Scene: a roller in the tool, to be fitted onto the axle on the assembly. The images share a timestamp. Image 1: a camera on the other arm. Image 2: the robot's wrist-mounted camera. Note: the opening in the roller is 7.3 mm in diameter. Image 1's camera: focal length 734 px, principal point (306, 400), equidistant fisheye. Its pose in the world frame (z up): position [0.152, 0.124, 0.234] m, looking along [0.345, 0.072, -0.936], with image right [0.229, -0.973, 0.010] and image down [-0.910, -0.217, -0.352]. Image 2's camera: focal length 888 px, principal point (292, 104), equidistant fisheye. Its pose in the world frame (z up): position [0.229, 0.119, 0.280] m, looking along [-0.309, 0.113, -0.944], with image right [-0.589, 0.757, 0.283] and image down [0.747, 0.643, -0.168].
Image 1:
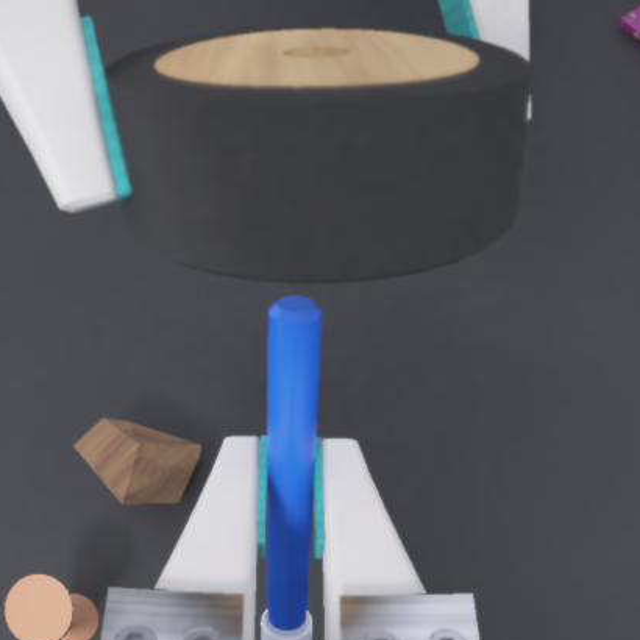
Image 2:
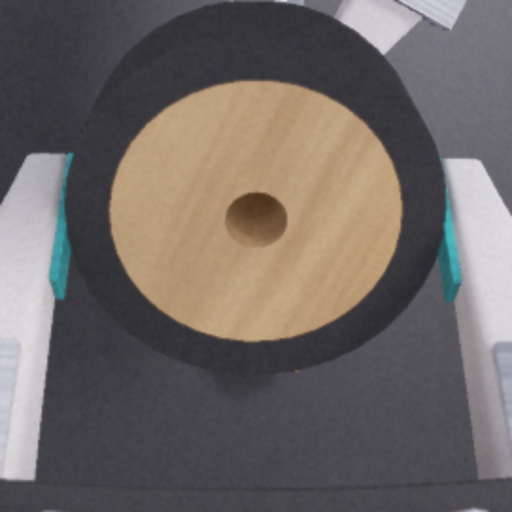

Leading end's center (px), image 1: (319, 195)
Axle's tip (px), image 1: (295, 303)
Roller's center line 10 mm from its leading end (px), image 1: (317, 111)
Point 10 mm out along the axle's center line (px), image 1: (297, 230)
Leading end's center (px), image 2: (253, 162)
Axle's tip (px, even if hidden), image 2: (261, 146)
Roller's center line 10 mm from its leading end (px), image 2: (255, 195)
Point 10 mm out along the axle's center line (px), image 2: (256, 175)
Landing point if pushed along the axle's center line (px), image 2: (261, 116)
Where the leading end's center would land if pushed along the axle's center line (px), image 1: (314, 319)

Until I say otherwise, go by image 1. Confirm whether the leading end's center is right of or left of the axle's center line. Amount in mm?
2.4 mm right

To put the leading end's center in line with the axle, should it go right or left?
Left

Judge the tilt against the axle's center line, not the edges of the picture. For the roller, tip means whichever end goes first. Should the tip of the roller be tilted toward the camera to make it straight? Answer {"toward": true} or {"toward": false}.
{"toward": true}

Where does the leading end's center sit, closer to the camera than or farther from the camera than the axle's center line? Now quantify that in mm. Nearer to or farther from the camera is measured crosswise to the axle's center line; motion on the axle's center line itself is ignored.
4.3 mm closer

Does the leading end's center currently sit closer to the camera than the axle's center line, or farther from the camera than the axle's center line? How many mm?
4.3 mm closer
